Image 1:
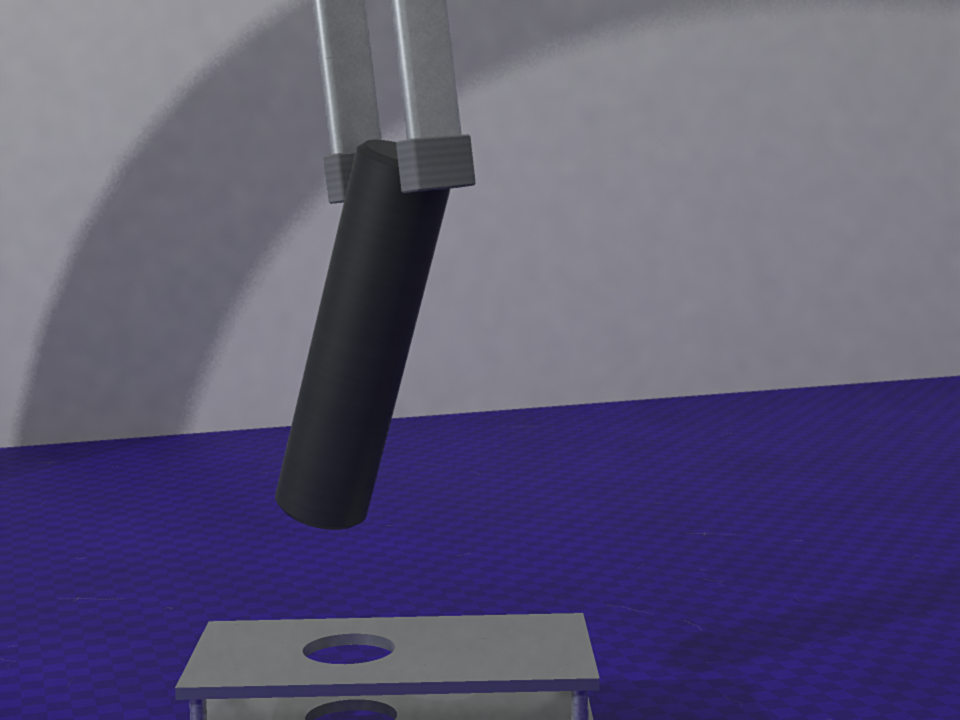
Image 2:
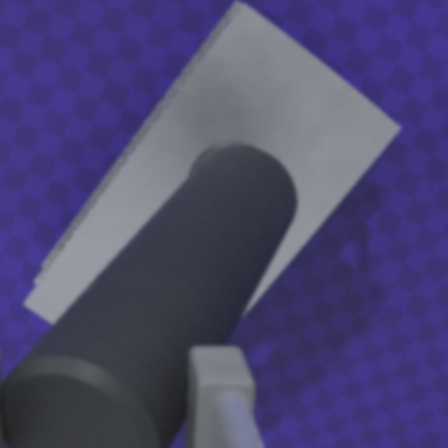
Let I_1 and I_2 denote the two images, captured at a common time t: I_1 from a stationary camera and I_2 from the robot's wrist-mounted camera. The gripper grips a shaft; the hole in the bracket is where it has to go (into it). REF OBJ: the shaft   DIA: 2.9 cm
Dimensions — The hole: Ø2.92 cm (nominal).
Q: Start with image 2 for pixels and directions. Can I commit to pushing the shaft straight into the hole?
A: Not yet. Swing the shaft's rear end 16.8° right and 7.5° up in the image, pivoting on its leading end. Move the shaft 8.4 mm down in the image. Then push it straight in.
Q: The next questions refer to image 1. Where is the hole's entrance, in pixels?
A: [349, 648]
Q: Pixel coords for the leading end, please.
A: [319, 510]
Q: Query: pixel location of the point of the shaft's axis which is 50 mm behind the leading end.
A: [356, 362]
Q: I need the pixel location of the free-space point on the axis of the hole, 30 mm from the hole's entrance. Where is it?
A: [345, 556]
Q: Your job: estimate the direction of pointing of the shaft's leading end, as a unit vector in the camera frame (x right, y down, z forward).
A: [-0.25, 0.92, 0.31]
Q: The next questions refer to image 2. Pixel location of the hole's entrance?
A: [233, 184]
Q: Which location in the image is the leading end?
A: [246, 194]
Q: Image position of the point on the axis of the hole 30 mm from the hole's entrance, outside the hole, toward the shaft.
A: [238, 209]
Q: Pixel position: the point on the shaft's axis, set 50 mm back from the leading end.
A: [192, 270]
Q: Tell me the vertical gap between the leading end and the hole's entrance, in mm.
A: 45.8 mm
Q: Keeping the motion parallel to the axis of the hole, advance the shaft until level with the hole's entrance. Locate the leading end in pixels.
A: [236, 159]
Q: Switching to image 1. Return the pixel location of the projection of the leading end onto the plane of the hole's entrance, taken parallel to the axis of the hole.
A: [324, 653]
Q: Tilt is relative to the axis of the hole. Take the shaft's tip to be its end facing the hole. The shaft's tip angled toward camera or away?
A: away
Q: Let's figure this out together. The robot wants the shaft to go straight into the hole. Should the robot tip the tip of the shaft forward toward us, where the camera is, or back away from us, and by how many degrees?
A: Forward toward us, 11.6 degrees.
